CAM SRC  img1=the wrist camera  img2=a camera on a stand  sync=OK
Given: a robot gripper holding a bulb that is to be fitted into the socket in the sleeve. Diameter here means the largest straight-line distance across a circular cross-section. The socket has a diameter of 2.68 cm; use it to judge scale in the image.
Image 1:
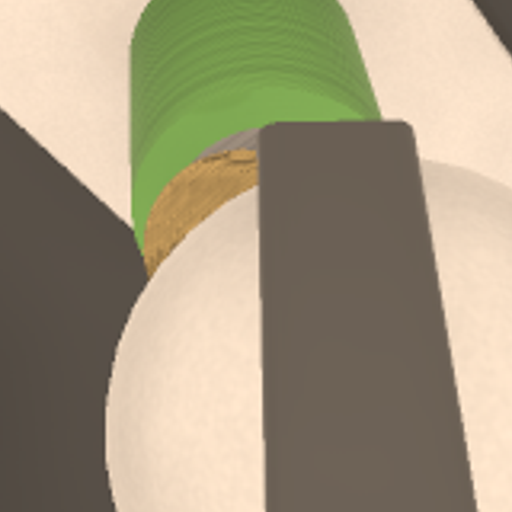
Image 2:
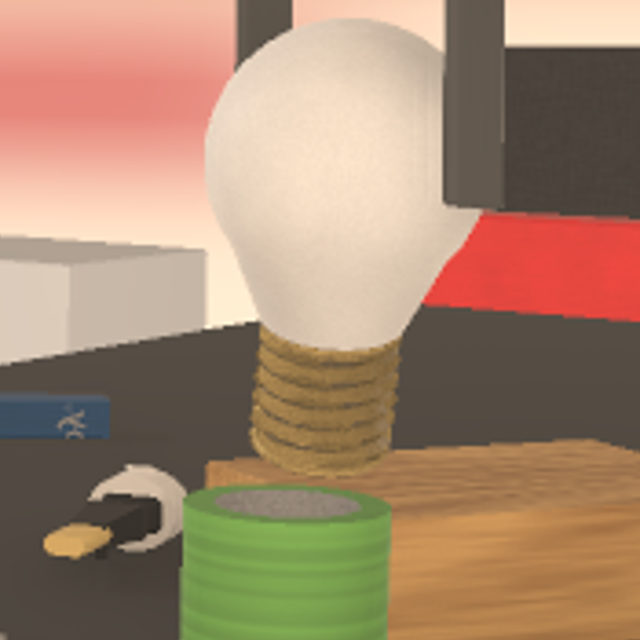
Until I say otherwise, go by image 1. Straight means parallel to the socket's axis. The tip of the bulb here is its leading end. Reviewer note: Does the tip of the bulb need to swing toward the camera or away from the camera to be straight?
The tip needs to swing 15.0° toward the camera.
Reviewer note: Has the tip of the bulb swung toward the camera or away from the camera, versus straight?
The tip has swung 15.0° away from the camera.
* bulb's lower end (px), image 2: (319, 446)
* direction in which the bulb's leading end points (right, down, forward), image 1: [-0.31, -0.40, 0.86]
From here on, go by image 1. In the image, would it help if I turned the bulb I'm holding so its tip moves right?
Yes
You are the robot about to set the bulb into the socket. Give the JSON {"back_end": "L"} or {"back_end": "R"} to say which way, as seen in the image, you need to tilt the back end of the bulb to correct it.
{"back_end": "L"}
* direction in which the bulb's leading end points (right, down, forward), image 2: [-0.02, 0.90, 0.43]
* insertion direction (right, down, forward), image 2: [-0.01, 0.99, 0.12]
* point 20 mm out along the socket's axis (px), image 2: (290, 395)
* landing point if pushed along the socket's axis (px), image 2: (317, 502)
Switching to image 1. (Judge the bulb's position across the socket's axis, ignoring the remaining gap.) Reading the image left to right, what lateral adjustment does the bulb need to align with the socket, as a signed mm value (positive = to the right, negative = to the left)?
+4.9 mm
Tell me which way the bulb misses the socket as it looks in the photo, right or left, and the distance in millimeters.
Left, 4.9 millimeters
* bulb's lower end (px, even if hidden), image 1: (237, 242)
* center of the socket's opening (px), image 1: (269, 212)
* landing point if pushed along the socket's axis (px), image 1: (231, 198)
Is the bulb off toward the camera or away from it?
toward
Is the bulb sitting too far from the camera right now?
No
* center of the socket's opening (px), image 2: (287, 503)
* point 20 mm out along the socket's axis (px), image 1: (284, 299)
